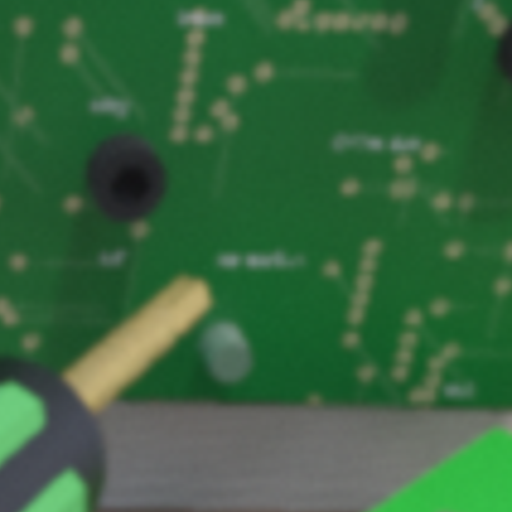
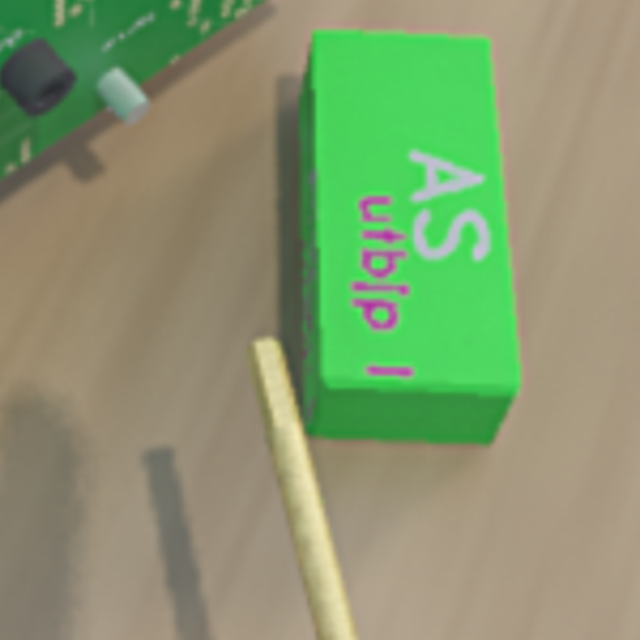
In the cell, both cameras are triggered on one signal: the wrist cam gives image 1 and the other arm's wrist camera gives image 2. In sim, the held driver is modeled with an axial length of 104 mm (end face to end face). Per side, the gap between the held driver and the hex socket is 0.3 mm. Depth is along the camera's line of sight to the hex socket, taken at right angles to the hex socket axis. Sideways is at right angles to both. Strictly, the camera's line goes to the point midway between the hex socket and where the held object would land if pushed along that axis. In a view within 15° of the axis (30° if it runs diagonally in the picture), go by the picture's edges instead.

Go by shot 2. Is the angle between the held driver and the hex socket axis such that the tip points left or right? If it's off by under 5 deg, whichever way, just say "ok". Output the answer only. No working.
Right
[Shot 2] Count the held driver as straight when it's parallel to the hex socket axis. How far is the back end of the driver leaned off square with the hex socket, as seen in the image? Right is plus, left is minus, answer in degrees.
-25.0°
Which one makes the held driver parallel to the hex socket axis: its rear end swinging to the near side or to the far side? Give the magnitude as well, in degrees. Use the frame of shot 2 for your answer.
Far side, 12.6 deg
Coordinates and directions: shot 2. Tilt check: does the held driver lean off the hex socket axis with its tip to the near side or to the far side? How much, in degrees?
Far side, 12.6 deg
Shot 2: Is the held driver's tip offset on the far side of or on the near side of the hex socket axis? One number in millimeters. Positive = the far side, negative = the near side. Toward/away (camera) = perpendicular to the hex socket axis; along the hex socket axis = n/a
-2.5
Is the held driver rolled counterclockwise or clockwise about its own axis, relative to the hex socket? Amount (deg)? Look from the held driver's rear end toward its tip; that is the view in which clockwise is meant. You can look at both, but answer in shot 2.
Can't tell exactly from this view: probably between 16.0 deg clockwise and 16.0 deg counterclockwise. I'd look again from closer, or from another side.
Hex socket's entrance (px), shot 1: (130,186)
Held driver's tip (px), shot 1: (189,298)
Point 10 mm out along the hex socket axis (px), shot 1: (147,216)
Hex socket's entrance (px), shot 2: (51,94)
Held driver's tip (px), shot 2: (261,345)
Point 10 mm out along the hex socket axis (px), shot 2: (103,153)
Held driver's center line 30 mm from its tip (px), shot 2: (333,623)
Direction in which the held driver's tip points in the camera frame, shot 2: [-0.21, -0.75, 0.62]
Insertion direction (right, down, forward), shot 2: [-0.64, -0.63, 0.44]
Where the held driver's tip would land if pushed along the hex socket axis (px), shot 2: (38,93)
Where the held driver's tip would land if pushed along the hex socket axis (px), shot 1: (115,165)
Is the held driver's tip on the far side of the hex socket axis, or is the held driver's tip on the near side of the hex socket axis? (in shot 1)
Near side
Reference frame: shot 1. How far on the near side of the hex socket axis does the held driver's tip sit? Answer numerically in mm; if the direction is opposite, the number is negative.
+2.7
